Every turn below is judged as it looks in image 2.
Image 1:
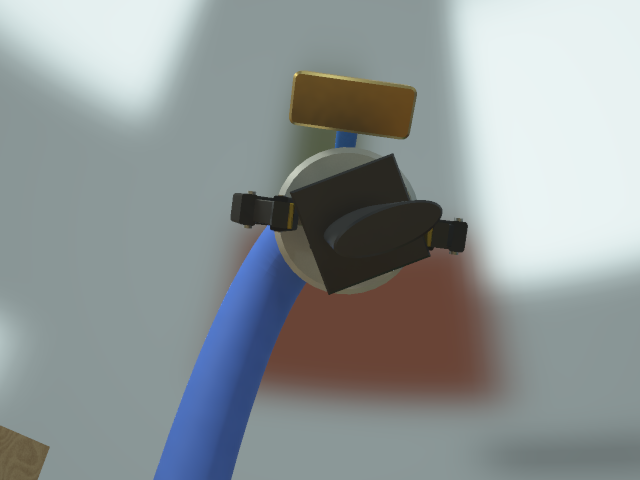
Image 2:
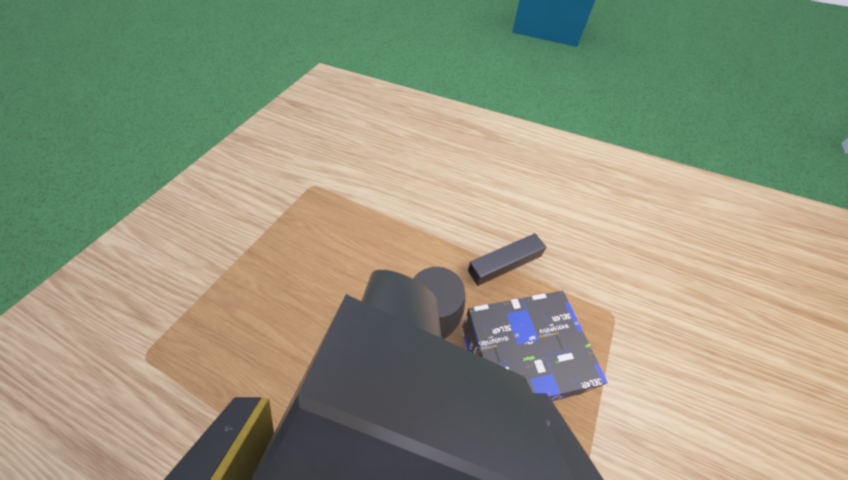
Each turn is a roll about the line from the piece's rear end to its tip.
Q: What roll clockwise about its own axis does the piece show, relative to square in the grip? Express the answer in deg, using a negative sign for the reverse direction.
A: +28.0
